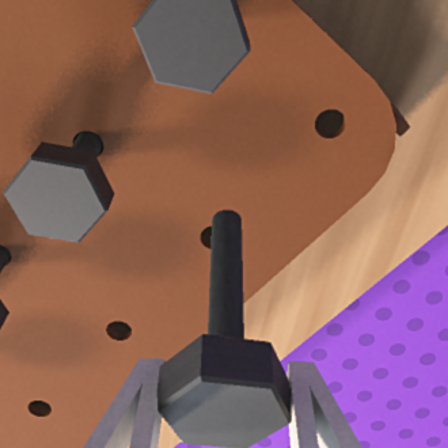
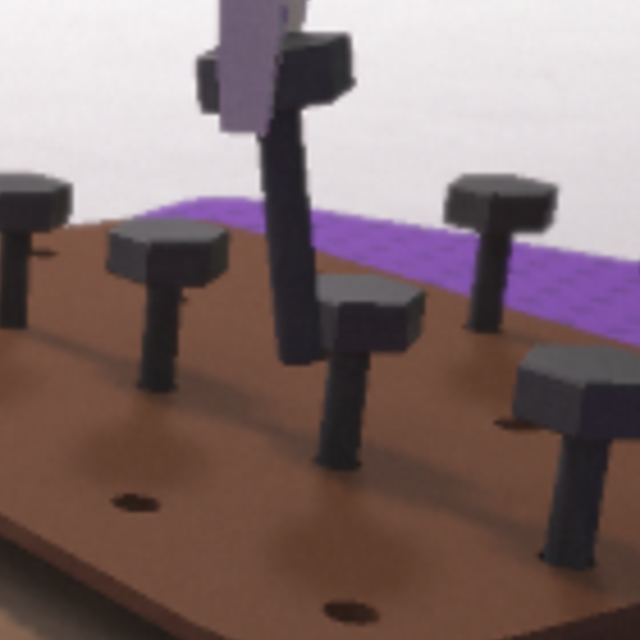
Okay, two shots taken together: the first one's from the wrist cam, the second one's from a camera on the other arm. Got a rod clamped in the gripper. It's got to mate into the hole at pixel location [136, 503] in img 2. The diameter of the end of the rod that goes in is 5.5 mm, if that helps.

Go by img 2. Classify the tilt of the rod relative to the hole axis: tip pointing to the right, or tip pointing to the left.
right
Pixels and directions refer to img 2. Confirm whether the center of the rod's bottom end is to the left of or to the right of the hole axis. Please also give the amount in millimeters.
right, 18.5 mm
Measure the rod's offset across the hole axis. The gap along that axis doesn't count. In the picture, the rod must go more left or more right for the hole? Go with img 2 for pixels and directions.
More left
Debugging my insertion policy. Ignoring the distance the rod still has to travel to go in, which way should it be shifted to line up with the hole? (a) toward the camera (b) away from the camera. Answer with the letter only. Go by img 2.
b
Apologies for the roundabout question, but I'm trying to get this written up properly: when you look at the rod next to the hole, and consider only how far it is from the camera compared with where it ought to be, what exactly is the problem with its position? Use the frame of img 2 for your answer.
It's too close to the camera
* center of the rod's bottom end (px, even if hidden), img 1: (226, 219)
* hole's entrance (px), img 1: (214, 237)
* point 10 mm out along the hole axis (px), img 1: (212, 262)
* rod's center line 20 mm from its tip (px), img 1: (226, 301)
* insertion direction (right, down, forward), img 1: [-0.01, -0.48, 0.87]
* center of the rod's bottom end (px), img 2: (300, 361)
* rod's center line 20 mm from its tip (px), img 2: (286, 204)
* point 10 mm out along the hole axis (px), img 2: (142, 433)
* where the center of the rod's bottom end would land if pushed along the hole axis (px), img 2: (282, 534)
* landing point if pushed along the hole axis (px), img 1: (228, 165)
